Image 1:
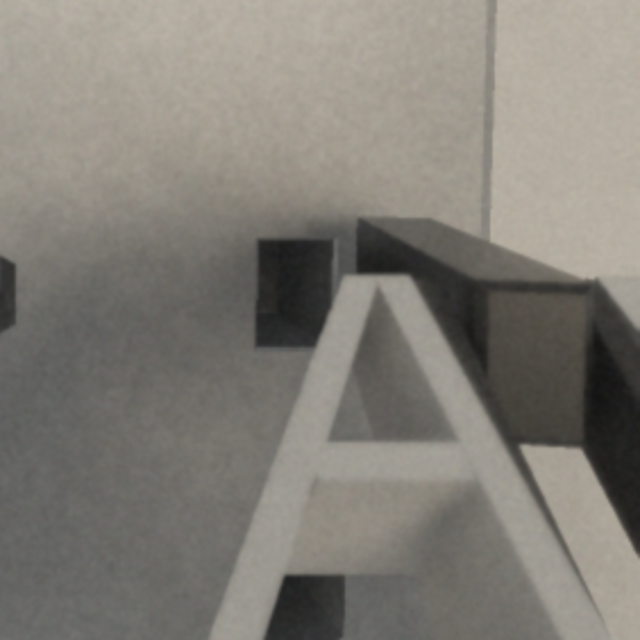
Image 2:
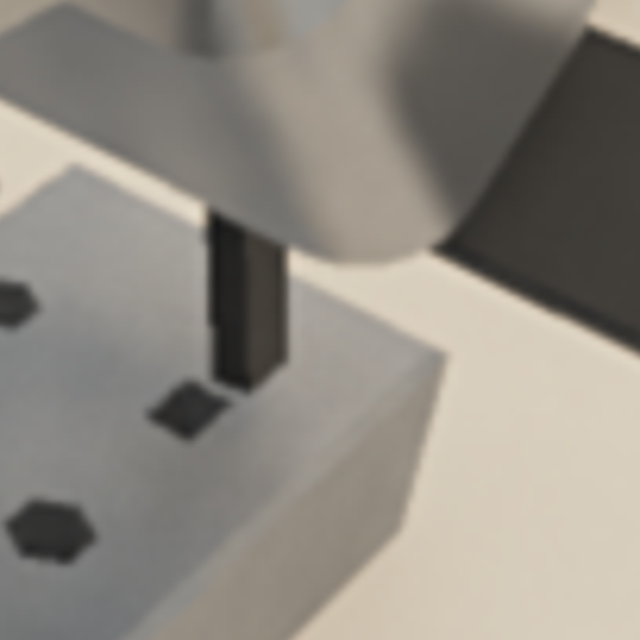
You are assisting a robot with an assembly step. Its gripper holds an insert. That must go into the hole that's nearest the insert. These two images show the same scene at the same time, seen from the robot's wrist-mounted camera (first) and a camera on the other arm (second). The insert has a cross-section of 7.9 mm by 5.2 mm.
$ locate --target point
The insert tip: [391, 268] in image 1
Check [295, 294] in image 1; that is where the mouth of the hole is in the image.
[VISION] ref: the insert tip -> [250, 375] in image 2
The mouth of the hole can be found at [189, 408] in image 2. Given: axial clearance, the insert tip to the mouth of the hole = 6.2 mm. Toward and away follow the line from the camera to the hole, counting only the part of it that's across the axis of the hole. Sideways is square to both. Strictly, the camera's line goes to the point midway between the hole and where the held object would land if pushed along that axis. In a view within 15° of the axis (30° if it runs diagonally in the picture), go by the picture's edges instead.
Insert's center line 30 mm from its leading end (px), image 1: [519, 354]
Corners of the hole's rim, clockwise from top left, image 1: [259, 240], [334, 240], [332, 348], [257, 348]
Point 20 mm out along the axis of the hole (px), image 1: [405, 355]
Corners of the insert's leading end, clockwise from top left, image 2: [217, 384], [251, 355], [283, 365], [248, 395]
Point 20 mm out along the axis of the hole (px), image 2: [213, 275]
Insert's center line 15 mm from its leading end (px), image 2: [247, 260]
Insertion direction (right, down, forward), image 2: [0.01, 0.71, 0.70]
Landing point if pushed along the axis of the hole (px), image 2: [242, 414]
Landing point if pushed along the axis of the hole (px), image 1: [358, 255]

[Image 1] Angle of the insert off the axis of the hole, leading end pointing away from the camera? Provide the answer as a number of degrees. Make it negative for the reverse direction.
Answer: 12

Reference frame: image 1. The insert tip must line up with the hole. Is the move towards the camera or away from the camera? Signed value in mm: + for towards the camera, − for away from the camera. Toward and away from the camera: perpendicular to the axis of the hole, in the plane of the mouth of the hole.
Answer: 3.2

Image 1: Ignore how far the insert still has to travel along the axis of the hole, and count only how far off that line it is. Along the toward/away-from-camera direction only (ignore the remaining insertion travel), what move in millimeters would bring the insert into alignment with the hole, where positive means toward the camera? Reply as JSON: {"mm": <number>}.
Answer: {"mm": 3.2}
